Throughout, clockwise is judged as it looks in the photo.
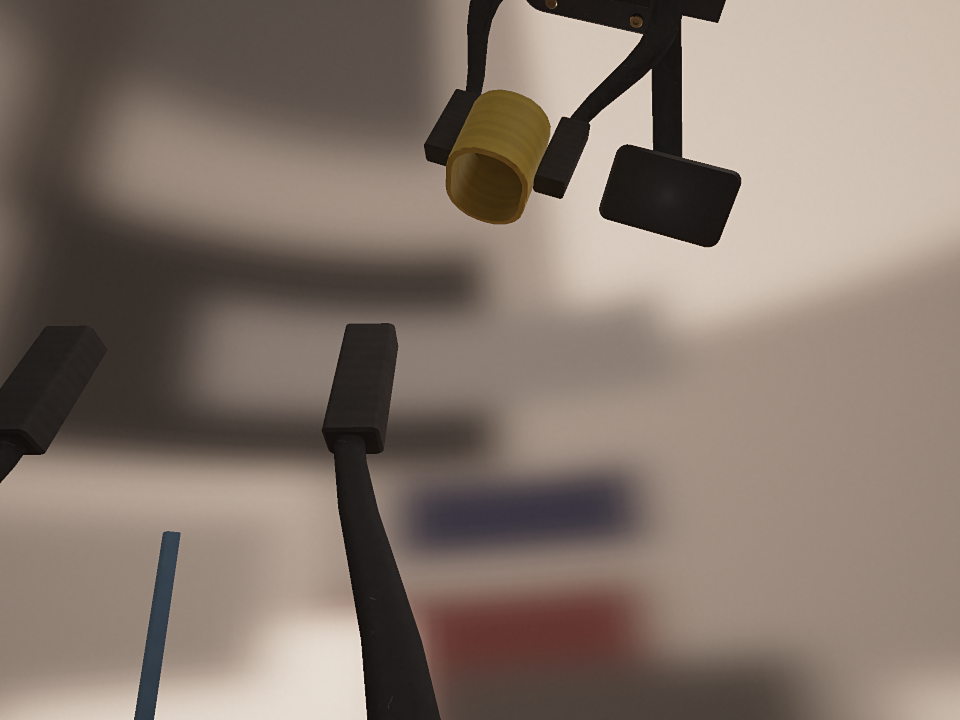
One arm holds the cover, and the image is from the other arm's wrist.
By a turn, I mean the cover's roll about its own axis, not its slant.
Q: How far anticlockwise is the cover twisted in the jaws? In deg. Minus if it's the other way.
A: -7
